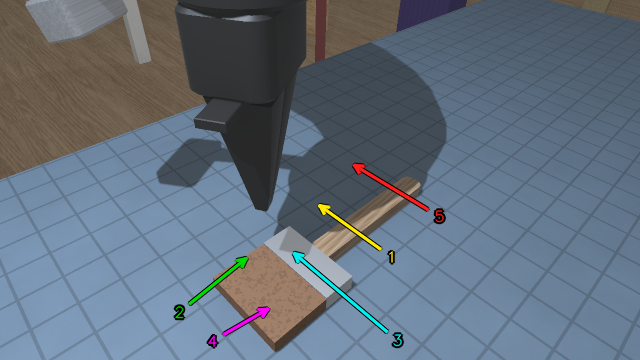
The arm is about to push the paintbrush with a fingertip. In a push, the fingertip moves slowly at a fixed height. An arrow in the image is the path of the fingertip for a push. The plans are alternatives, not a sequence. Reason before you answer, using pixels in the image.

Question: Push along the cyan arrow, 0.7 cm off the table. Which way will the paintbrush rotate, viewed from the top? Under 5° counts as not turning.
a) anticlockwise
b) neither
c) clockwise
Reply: Center of mass: (317, 256)
Path: (386, 331) to (294, 253)
Looking along the push, its line passes 1.1 cm left of the center of mass.
Pushing on the left turns it clockwise.
Answer: c

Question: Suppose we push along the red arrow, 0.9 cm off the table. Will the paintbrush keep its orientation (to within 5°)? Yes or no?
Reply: Center of mass: (317, 256)
Path: (427, 209) to (354, 165)
Looking along the push, its line passes 10.3 cm right of the center of mass.
Pushing on the right turns it counterclockwise.
Answer: No
